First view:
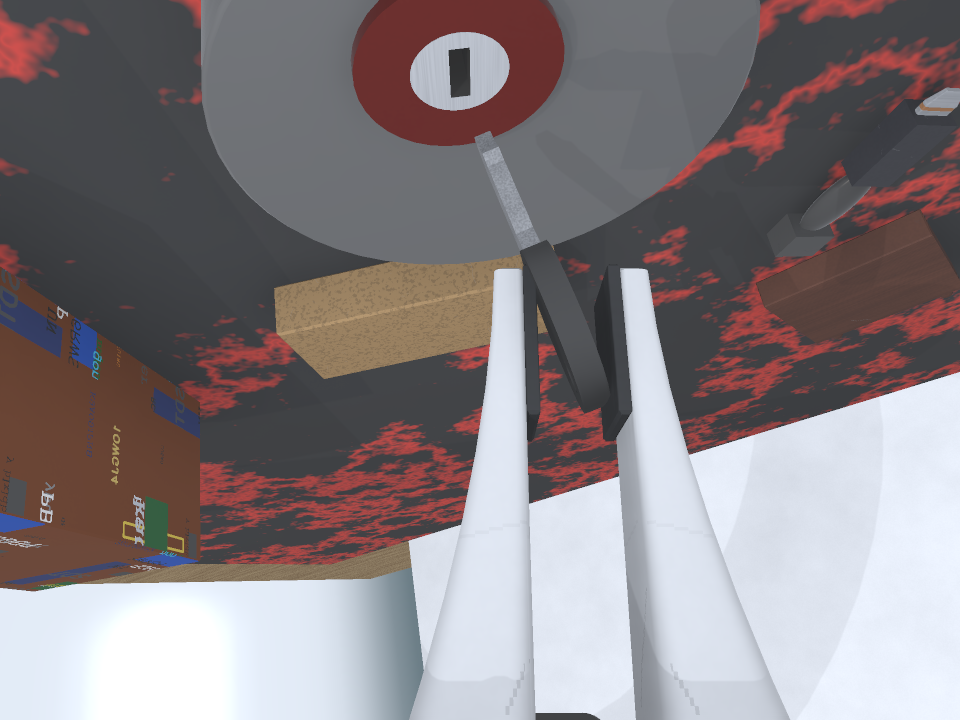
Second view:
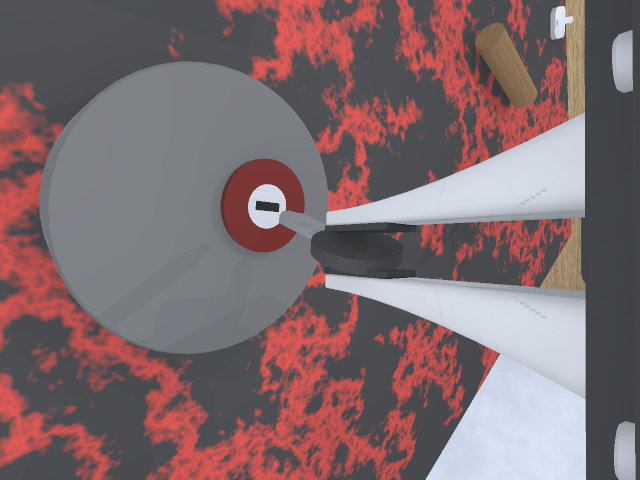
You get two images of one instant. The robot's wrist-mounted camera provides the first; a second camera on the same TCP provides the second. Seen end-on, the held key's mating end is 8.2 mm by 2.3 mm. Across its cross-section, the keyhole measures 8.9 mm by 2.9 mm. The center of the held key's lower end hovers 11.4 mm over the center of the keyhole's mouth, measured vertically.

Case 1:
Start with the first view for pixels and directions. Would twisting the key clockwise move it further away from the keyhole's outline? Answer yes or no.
No

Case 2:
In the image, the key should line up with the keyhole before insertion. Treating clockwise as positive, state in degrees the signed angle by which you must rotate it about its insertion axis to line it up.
+12°

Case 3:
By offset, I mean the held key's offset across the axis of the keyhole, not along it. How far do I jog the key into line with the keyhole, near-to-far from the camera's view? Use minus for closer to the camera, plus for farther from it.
-1.0 mm

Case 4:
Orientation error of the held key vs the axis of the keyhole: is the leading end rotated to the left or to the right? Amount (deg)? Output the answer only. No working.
left, 10 degrees

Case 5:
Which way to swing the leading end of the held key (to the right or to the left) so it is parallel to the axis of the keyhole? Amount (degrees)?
right, 10 degrees

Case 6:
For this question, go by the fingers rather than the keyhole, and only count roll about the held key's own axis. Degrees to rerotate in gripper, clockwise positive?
+12°

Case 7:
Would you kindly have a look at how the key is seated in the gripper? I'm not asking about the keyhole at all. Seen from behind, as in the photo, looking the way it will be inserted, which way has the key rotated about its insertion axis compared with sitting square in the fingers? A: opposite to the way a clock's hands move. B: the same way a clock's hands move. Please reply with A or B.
A
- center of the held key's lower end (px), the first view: (483, 139)
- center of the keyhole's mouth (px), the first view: (459, 73)
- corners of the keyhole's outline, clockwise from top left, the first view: (448, 49), (469, 47), (470, 95), (450, 97)
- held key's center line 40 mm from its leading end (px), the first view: (596, 400)
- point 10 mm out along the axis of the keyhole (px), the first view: (470, 128)
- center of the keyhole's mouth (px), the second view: (267, 206)
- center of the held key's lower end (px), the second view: (285, 214)
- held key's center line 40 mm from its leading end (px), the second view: (388, 263)
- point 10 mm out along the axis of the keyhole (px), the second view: (285, 209)
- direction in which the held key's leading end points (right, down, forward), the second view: [-0.62, -0.31, 0.72]
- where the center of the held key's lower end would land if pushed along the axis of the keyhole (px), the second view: (265, 211)
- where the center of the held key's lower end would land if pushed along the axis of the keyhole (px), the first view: (471, 76)

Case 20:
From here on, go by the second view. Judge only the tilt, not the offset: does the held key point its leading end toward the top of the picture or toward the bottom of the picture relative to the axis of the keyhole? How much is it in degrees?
up, 10 degrees

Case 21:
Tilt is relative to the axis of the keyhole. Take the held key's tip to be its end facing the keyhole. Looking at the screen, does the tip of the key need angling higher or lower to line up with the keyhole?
Lower
